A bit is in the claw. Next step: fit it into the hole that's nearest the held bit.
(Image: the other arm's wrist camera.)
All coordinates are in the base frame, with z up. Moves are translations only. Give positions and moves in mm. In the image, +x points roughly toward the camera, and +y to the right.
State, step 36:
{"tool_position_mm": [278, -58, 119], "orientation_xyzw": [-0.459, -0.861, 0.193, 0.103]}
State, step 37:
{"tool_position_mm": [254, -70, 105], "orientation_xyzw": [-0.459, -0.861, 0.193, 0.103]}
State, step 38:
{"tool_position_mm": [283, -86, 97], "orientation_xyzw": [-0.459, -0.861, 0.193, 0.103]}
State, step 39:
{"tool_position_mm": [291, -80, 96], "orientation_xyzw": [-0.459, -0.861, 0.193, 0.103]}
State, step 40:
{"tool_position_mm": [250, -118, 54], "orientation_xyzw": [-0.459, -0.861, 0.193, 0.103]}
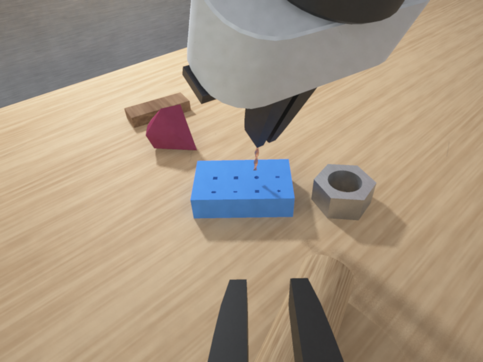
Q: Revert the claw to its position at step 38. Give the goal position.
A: [283, -86, 97]
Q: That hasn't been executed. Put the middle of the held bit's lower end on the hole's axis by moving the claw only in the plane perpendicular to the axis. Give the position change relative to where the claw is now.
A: [-1, 1, 0]
